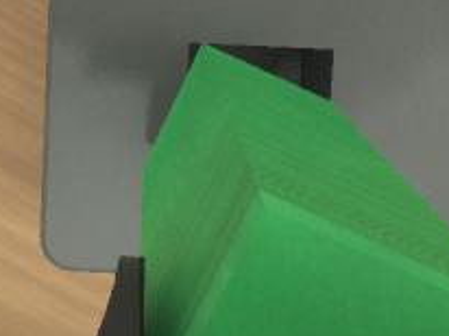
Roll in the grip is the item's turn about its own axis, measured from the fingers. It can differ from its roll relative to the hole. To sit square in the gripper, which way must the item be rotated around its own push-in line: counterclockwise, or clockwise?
It must be rotated counterclockwise, by 22 degrees.
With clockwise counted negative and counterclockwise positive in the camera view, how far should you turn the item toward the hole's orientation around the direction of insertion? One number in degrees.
+22°
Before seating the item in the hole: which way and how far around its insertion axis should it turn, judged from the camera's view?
counterclockwise 22°
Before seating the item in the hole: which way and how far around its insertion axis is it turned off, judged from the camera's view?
clockwise 22°
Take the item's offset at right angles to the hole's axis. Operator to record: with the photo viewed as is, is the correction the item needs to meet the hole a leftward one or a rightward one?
Rightward
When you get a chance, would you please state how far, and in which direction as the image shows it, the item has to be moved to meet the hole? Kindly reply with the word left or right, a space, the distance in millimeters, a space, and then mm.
right 6.6 mm
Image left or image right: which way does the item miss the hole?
Image left
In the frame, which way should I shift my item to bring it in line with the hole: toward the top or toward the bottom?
top
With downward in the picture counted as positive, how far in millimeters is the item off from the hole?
+1.7 mm
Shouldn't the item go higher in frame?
Yes
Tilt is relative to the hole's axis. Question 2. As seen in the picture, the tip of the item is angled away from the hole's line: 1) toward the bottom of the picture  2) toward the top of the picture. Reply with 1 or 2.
2
